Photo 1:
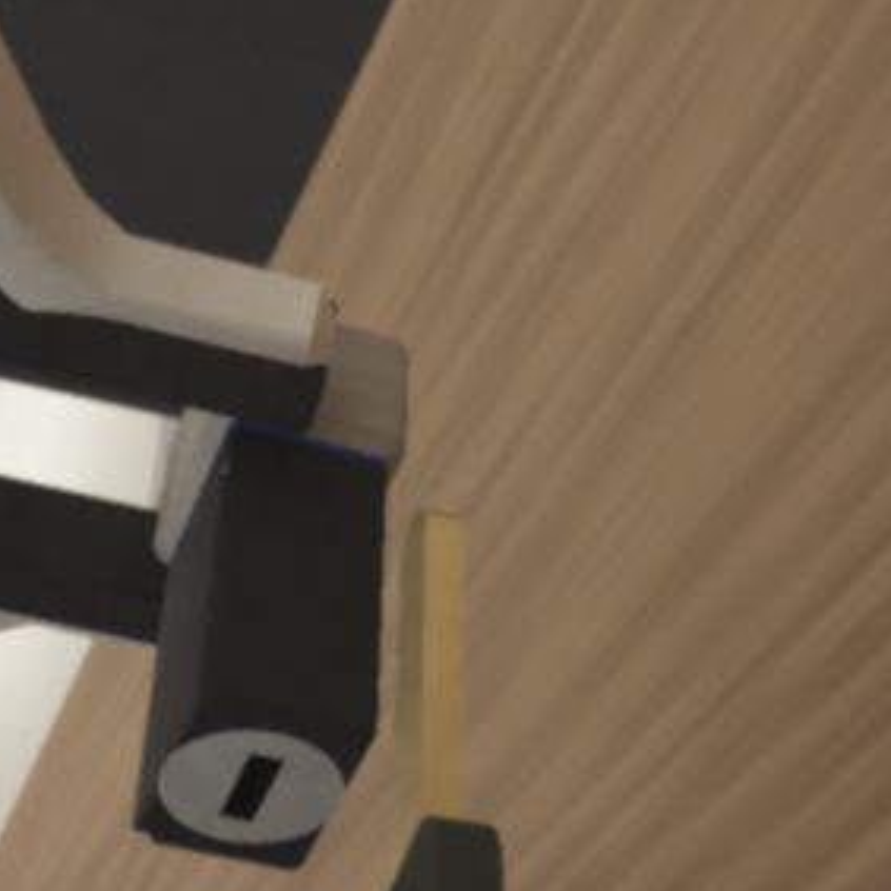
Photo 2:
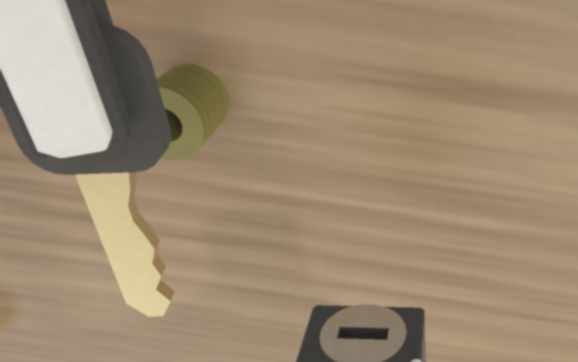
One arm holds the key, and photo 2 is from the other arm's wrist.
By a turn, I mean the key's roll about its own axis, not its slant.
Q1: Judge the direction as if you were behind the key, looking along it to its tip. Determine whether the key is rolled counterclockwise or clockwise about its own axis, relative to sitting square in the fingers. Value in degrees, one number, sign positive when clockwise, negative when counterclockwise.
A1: 18.7
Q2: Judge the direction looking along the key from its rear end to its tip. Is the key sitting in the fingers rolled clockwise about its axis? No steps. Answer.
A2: yes
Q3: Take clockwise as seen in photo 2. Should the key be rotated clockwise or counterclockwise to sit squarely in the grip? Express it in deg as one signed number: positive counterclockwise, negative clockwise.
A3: 18.7
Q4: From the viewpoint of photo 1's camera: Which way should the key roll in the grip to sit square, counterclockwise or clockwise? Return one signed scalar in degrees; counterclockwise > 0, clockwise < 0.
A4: 18.7
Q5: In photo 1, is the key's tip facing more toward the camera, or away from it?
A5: away
